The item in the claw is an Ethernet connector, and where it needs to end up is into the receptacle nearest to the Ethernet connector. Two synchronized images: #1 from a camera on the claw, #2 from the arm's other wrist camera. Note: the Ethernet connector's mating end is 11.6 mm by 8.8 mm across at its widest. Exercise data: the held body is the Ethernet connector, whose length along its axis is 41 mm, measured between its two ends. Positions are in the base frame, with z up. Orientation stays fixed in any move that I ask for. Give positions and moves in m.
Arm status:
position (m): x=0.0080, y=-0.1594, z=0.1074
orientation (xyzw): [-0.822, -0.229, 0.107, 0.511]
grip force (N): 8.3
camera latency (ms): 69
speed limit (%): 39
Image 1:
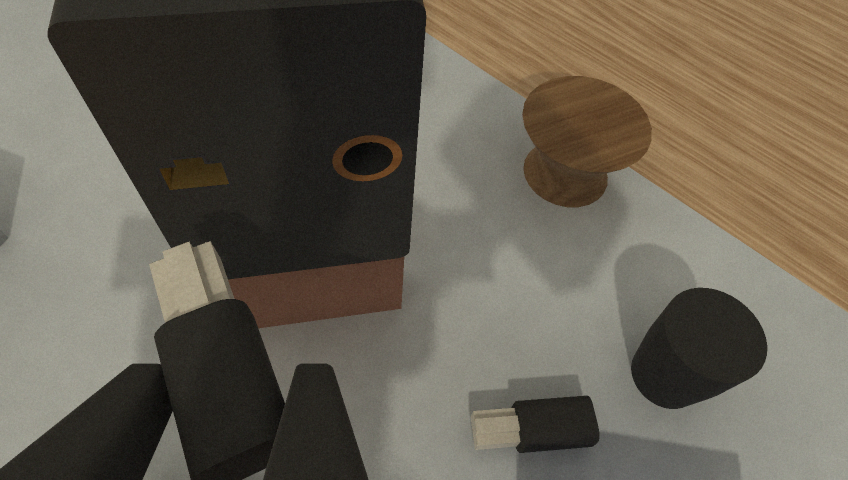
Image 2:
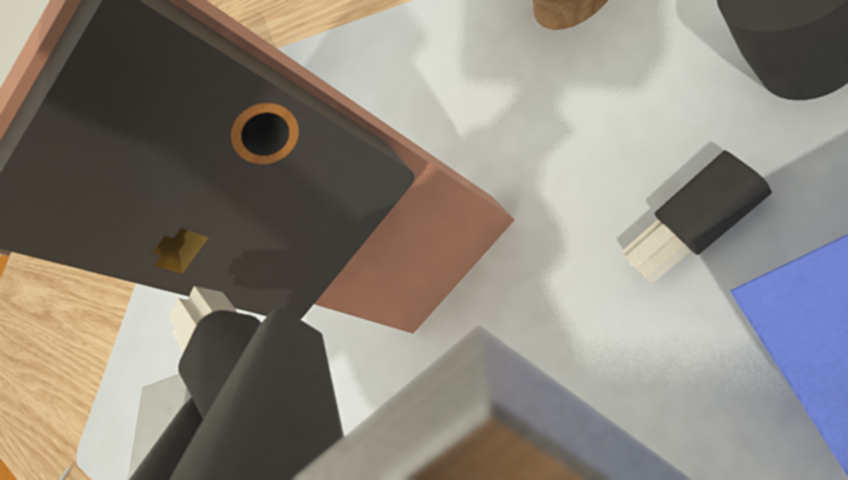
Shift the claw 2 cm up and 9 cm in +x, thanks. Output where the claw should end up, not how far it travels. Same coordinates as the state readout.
x=0.0980, y=-0.1594, z=0.1274
